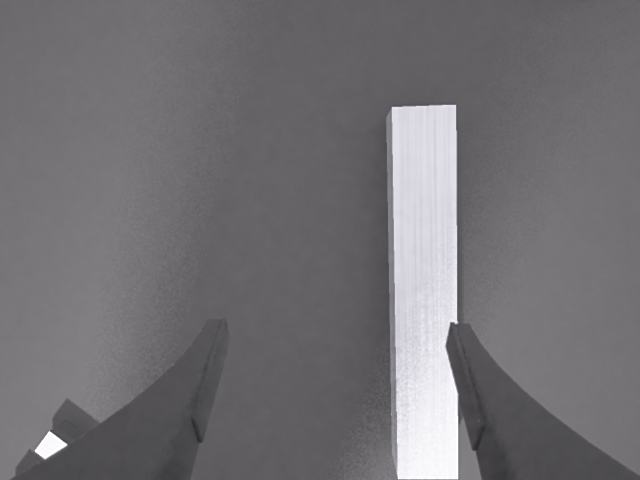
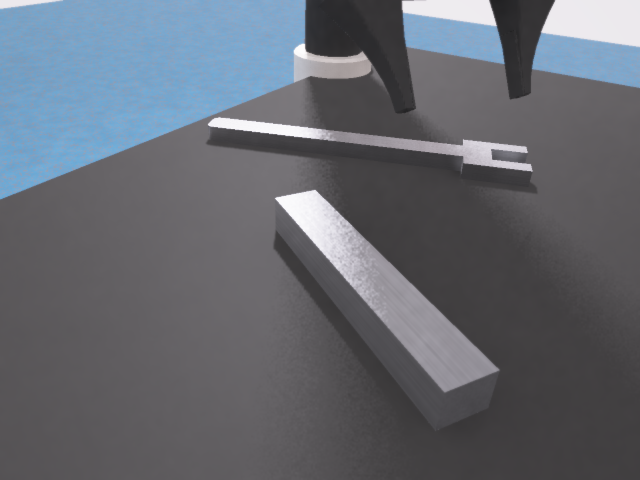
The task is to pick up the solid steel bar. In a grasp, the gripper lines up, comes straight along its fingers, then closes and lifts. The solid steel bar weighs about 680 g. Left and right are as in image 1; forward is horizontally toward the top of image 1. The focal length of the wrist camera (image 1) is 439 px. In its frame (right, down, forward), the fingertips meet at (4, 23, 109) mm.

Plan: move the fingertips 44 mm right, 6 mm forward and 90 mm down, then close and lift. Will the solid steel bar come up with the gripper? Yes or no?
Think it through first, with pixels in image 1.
Open fingertips: (374, 263) and (497, 264)
Their height above the table: 9 mm
Way in: clear.
The fingers overlap it by 16 mm from their tips.
Width at the pads: 25 mm
Once gripped, the pads press on it head-on.
Weight: about 680 g
Center of mass: (421, 293)
The pads can hold that.
Answer: Yes

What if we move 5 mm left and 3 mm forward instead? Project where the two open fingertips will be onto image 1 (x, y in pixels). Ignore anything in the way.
(209, 319) and (427, 323)

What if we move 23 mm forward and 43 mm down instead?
(258, 227) and (417, 229)

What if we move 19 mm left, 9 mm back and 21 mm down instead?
(185, 338) and (365, 342)

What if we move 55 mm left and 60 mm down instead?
(128, 285) and (265, 287)
